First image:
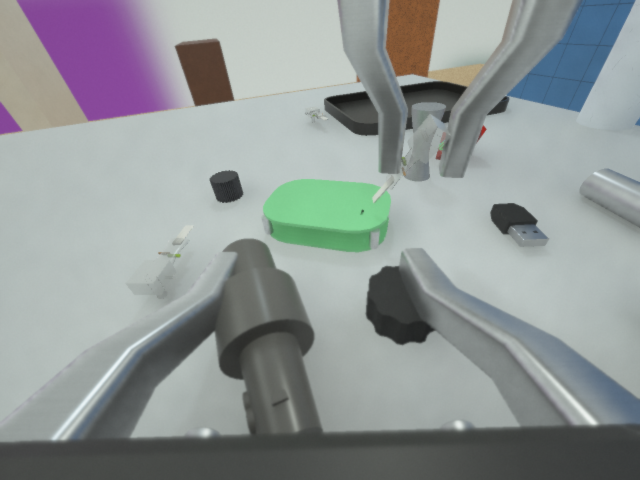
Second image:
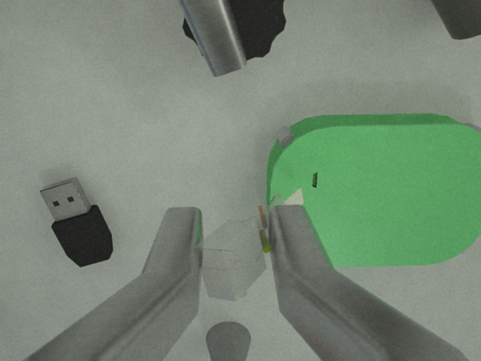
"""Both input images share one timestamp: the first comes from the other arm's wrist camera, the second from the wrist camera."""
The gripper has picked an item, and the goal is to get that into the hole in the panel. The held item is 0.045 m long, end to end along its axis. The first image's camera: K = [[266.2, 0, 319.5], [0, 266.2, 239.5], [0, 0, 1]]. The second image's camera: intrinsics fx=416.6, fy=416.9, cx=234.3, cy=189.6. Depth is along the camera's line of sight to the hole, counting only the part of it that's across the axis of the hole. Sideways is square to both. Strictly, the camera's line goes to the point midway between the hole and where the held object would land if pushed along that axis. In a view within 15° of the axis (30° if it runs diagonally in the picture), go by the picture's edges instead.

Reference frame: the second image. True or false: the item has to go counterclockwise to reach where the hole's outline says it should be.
False.
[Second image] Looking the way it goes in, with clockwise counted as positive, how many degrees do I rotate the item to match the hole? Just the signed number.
+15
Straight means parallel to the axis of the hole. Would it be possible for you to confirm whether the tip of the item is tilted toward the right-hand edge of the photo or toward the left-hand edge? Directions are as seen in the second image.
It is tilted toward the right-hand edge.
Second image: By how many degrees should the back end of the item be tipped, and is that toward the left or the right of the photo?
30°, toward the right.
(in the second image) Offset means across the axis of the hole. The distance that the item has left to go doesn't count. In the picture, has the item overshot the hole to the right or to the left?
It has overshot to the left.
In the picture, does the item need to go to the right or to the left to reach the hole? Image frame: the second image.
It needs to go to the right.
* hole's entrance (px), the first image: (362, 212)
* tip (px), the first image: (373, 200)
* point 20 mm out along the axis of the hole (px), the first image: (363, 177)
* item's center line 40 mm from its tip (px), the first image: (431, 134)
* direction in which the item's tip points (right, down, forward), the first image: [-0.47, 0.59, 0.66]
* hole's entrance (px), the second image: (314, 180)
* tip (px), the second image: (300, 194)
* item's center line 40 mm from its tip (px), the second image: (227, 263)
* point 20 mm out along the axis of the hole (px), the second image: (329, 208)
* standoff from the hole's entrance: 6.5 mm
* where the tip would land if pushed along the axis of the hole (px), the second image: (297, 186)
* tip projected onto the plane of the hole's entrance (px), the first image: (372, 211)
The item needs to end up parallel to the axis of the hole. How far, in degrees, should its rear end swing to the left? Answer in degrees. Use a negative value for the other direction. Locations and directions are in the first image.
33
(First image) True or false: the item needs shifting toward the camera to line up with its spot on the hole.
True
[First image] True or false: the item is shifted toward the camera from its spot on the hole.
False
